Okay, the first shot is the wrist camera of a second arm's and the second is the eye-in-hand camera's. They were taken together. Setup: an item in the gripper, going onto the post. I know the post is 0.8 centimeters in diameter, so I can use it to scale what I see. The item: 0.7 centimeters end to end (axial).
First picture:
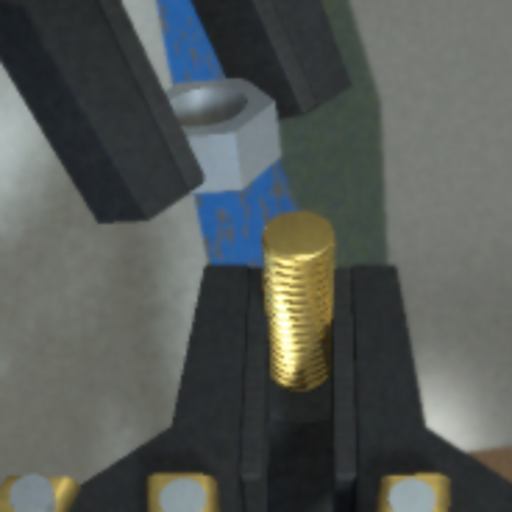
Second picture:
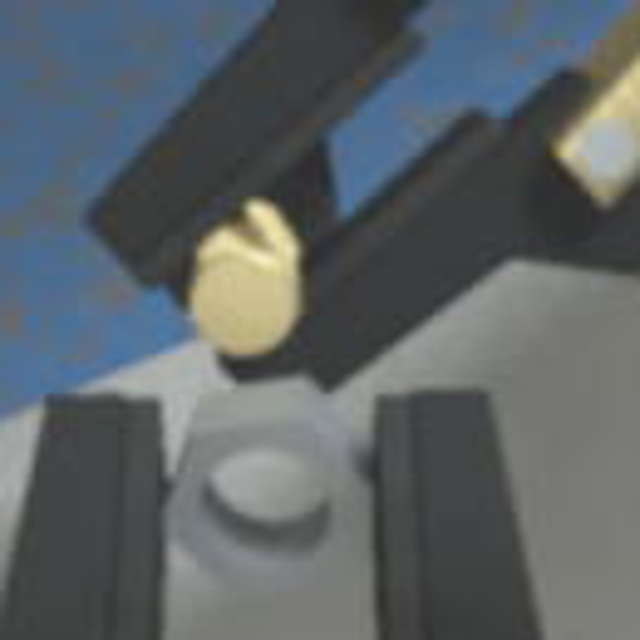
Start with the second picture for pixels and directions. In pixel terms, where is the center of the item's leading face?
(272, 464)
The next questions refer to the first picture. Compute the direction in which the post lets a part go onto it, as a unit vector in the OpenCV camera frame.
[0.00, 0.73, 0.69]
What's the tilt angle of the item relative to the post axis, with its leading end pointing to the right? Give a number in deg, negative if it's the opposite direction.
4
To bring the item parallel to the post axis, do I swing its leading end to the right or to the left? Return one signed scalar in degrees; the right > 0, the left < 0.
-4
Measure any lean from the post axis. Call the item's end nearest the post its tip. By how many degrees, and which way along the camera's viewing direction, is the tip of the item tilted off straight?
9° toward the camera
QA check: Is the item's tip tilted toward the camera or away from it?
The tip is tilted 9° toward the camera.
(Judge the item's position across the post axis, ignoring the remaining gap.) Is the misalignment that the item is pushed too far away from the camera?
Yes
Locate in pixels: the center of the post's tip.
(298, 233)
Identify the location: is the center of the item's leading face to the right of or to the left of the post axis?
Left
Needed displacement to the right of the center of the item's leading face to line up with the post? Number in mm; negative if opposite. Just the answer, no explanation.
8.7
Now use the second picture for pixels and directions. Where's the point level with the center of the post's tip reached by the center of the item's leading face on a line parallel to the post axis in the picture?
(272, 443)
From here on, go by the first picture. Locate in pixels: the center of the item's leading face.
(212, 163)
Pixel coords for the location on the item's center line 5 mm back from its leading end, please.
(206, 121)
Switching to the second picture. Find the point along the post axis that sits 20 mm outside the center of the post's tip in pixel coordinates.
(235, 375)
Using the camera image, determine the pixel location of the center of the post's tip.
(242, 304)
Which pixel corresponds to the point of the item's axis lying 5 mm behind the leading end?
(267, 497)
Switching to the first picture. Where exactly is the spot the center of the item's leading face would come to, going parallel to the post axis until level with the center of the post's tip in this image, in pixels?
(215, 200)
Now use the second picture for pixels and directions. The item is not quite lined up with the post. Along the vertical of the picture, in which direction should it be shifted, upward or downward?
Upward
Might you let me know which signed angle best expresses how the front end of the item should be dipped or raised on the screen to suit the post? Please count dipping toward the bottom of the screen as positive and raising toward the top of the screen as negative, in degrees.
+9°
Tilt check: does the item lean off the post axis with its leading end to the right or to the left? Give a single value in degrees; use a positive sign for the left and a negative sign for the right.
-3
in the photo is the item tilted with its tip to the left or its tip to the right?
right
